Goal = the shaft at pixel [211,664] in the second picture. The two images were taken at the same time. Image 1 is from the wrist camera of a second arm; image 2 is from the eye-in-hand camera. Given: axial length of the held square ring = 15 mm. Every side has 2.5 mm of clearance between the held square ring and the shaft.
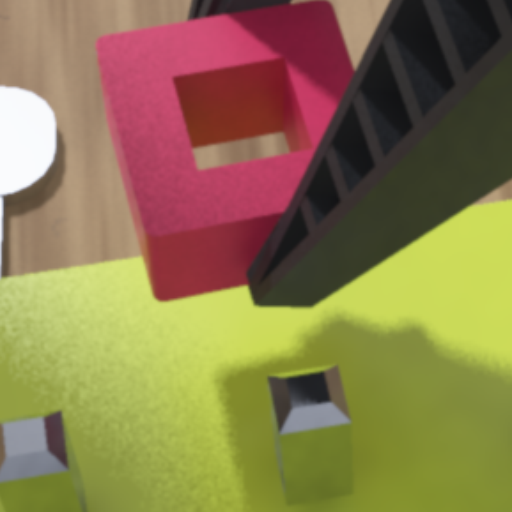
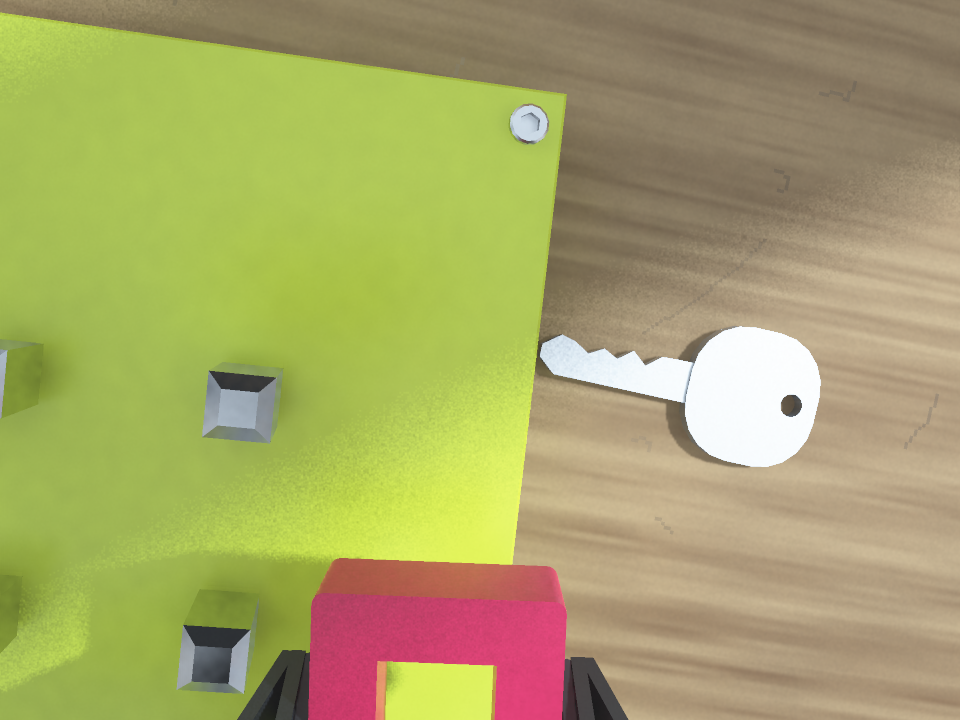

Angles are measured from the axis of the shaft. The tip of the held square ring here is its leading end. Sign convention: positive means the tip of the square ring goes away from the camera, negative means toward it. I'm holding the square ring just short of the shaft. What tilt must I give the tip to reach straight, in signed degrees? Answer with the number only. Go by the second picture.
2
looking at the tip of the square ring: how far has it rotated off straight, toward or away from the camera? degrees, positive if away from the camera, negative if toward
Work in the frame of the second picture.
-2°
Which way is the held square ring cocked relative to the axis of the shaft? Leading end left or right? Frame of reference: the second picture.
right
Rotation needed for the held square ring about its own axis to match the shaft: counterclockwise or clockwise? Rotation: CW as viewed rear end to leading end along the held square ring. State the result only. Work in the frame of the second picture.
clockwise
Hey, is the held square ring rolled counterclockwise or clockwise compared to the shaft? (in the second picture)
counterclockwise
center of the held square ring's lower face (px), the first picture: (244,185)
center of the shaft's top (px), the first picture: (308,389)
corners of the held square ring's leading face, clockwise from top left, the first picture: (104,113), (326,74), (386,258), (154,305)
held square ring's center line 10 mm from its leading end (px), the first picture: (242,137)
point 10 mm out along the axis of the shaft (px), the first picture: (304,339)
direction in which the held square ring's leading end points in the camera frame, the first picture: [-0.09, 0.41, 0.91]
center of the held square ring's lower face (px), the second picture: (439,671)
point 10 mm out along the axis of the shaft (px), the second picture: (202,694)
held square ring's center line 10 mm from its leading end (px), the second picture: (436,703)
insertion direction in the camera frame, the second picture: [-0.13, -0.07, 0.99]
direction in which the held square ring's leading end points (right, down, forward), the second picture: [0.00, -0.09, 1.00]
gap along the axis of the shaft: 4.8 mm
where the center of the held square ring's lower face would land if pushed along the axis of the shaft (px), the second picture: (436,659)
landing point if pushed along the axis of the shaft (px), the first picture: (246,210)
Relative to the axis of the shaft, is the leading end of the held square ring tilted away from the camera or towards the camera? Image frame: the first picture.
away
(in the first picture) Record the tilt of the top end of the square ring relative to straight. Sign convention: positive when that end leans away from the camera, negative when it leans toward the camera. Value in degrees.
-7°
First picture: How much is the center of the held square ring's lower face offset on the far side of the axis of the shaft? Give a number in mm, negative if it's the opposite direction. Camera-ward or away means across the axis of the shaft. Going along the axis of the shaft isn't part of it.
+28.9
